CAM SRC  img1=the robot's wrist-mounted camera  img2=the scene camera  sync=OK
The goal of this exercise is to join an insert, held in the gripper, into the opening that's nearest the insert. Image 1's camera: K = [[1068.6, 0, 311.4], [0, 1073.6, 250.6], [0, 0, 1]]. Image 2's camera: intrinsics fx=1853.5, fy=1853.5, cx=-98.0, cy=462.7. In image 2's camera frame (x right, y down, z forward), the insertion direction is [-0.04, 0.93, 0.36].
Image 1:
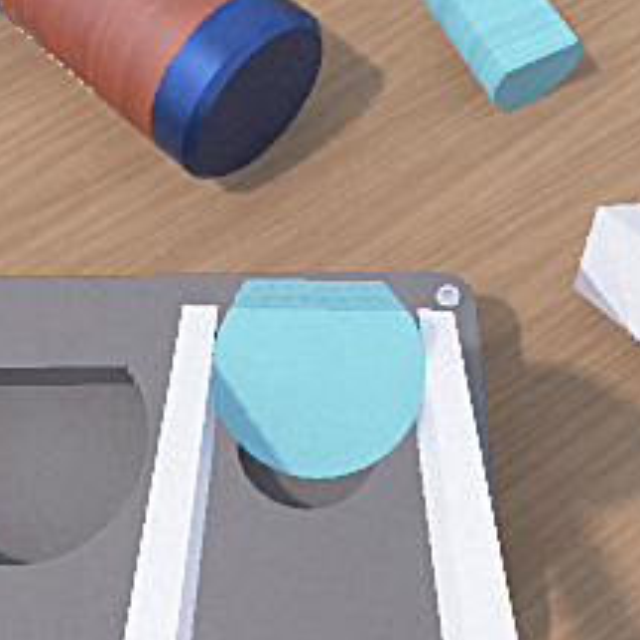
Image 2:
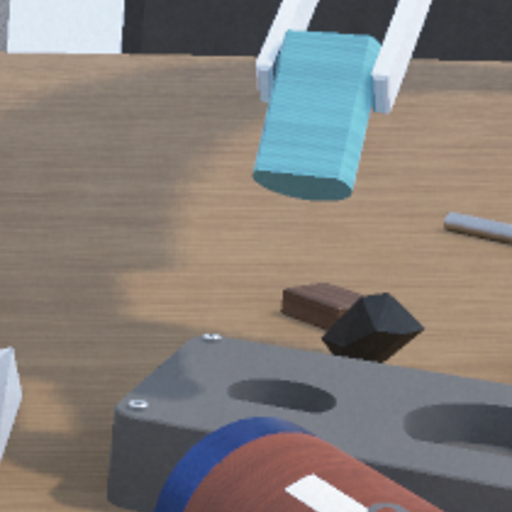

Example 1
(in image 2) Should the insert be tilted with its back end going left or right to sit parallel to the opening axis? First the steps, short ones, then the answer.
Bottom at (302, 184)
30 mm back along its center line: (330, 54)
If it were straight, that would be at (319, 43)
The difference has a component of 13.0 px right
At about 4.76 px/mm, that's 13.0 / 4.76 = 2.7 mm
Its back end leans asin(2.7 / 30) = 5° that way, so its bottom points left
Final answer: left
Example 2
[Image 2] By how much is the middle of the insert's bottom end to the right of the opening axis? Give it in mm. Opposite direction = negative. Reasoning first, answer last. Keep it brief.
Bottom at (302, 184), opening at (281, 396)
Gap along the axis ≈ 48.4 mm
Pushed straight in, it lands at (276, 395)
Its miss has a component of 5.3 px left
Scale that way ≈ 4.52 px/mm
Offset = 5.3 / 4.52 = 1.2 mm
Final answer: -1.2
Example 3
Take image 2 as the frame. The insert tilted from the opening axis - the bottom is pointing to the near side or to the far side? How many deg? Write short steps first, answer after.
If it were straight, the insert would be seen about 78° from end-on
It's seen about 108° from end-on
Its back end leans 108 - 78 = 30° to the far side, so its bottom points to the near side
Final answer: 30° to the near side
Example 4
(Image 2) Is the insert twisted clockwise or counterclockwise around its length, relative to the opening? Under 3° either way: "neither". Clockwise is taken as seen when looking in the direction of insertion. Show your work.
Across its bottom, its midline runs from (253, 178) to (351, 189)
Matched to the opening, that would run from (253, 178) to (351, 190)
So it's rolled about 2° clockwise
Final answer: neither
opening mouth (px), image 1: (307, 437)
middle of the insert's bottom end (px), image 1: (314, 327)
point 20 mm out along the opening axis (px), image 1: (307, 399)
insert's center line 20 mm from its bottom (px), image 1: (316, 352)
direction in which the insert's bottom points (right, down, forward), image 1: [-0.01, -0.06, 1.00]
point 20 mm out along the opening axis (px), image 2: (291, 311)
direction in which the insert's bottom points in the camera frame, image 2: [-0.24, 0.96, -0.12]
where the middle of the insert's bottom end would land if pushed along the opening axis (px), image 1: (314, 435)
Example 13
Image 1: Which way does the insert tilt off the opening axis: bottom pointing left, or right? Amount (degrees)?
0°
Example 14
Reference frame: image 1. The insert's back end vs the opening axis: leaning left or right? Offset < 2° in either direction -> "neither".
neither
